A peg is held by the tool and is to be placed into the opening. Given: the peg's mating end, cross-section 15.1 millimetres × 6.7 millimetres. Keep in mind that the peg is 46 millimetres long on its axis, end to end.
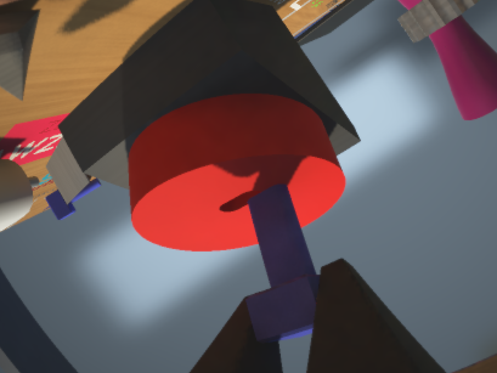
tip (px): (267, 194)
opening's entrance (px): (240, 201)
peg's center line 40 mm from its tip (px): (303, 311)
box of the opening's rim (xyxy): [219, 190, 262, 211]
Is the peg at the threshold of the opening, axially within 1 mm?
yes
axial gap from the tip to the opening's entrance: 0.1 mm
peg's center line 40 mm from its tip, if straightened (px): (303, 311)
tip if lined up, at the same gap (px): (240, 202)
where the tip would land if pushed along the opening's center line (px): (267, 194)
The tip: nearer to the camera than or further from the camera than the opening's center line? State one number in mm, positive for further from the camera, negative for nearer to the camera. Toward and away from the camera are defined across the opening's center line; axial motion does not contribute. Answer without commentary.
-0.9
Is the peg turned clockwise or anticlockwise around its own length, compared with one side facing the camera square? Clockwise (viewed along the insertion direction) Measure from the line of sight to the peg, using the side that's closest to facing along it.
anticlockwise
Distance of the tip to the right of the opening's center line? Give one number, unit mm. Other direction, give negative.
9.1
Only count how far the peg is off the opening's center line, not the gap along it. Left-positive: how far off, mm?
-9.1 mm
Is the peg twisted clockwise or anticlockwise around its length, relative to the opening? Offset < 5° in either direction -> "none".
none
